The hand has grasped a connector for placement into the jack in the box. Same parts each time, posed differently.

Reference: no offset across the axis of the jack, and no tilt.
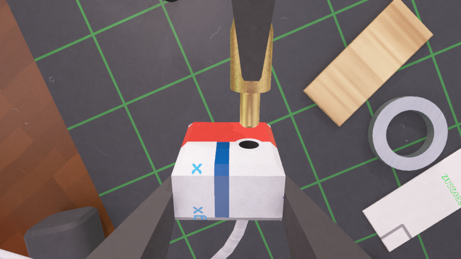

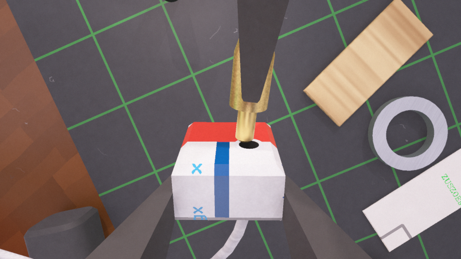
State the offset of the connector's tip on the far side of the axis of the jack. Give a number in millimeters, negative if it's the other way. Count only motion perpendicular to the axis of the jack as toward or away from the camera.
+2.8

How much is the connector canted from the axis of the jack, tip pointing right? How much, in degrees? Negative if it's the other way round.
-5

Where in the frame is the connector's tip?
(244, 139)

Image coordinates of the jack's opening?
(248, 144)

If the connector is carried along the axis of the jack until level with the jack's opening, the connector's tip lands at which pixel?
(244, 140)

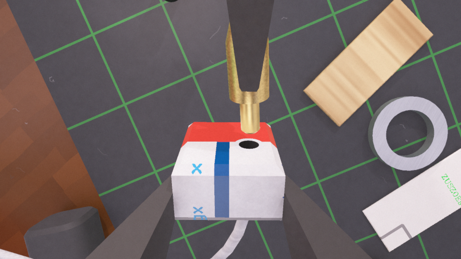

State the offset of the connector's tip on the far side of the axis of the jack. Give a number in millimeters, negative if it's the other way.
+1.2

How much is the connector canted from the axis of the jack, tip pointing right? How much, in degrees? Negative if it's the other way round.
+3

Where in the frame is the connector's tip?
(250, 130)

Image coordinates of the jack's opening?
(248, 144)

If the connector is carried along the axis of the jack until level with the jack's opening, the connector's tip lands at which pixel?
(250, 142)

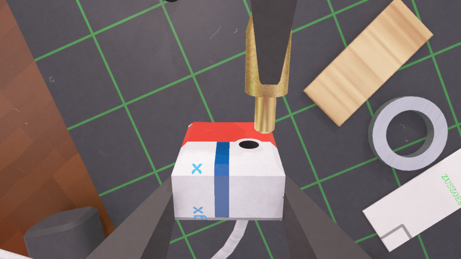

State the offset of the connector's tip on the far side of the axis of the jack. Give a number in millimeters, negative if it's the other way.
-4.5

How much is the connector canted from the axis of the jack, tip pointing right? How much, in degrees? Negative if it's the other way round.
0

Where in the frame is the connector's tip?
(264, 130)

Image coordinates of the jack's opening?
(248, 144)

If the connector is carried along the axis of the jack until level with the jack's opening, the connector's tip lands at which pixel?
(263, 151)

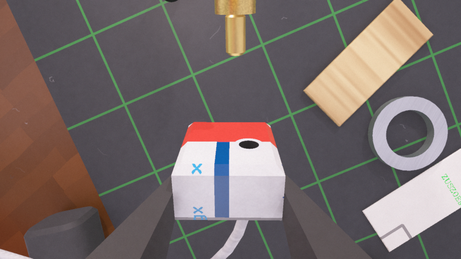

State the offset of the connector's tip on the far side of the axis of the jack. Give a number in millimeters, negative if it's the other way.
+6.3

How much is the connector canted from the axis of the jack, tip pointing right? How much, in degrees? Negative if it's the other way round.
+1

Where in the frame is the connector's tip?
(235, 54)

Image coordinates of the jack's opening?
(248, 144)

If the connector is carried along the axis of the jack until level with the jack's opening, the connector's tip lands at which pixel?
(235, 136)

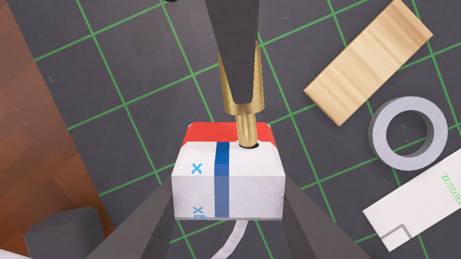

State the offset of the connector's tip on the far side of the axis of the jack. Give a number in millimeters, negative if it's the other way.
-1.6

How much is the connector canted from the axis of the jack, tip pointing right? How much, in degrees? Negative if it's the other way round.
+7

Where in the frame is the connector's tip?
(248, 144)

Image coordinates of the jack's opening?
(248, 144)

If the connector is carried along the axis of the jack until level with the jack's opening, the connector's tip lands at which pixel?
(248, 147)

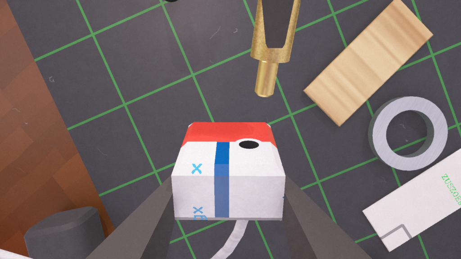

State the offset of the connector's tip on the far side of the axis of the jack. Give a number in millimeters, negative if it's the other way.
+5.9

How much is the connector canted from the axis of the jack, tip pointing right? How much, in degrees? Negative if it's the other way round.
-7

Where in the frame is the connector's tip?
(263, 94)

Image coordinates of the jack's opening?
(248, 144)

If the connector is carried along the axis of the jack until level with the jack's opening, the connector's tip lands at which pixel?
(261, 137)

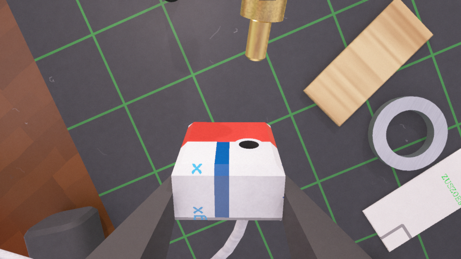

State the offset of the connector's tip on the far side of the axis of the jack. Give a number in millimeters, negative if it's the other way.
+2.1

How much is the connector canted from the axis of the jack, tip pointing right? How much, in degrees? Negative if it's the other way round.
-7

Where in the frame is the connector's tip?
(254, 58)

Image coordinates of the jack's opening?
(248, 144)

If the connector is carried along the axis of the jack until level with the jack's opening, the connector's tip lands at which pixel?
(252, 141)
